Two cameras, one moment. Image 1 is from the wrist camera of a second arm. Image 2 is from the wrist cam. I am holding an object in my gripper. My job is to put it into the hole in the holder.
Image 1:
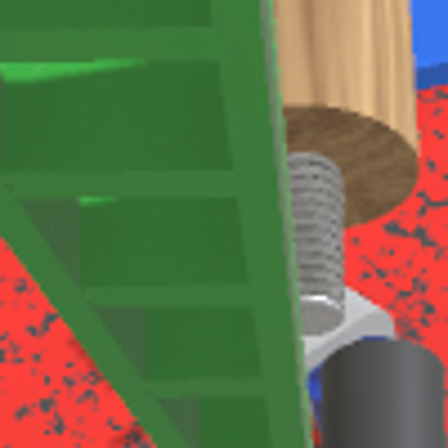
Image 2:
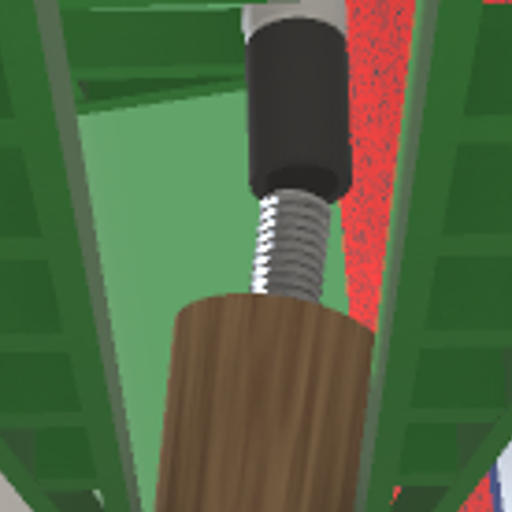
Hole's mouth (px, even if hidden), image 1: x=382, y=375
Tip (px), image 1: x=303, y=319
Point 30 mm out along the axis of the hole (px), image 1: x=378, y=111
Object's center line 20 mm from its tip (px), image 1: x=300, y=122
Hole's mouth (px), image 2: x=301, y=184
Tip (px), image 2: x=296, y=207
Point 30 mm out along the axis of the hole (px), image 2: x=311, y=445
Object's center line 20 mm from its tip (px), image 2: x=272, y=387
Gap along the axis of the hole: 6 mm
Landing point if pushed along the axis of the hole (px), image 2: x=294, y=150
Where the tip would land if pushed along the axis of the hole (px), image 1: x=304, y=377

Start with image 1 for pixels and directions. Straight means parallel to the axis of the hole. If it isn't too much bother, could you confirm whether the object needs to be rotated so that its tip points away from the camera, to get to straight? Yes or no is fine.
No

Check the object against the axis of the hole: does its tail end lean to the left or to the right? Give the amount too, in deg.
Left, 0.8°

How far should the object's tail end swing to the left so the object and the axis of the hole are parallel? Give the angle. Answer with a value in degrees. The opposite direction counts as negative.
-0.8

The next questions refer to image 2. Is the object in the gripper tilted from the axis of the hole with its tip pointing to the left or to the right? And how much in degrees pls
Right, 9.6°

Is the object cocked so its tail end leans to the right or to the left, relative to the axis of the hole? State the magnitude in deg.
Left, 9.6°
